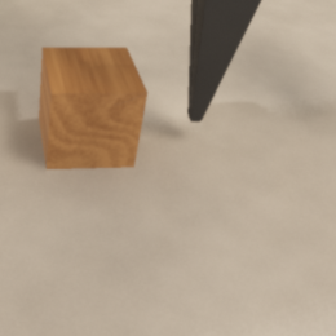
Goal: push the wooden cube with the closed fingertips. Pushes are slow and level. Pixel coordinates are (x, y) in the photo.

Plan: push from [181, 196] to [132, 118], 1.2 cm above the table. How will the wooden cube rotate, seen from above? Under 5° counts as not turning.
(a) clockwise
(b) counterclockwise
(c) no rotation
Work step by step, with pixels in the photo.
In the photo, it goes mostly up.
The center of mass is at [87, 106]. Projected to the push's height, it's at [86, 116].
The push's line passes right of the center of mass.
Pushing up, right of the center of mass, turns it counterclockwise.
Answer: b
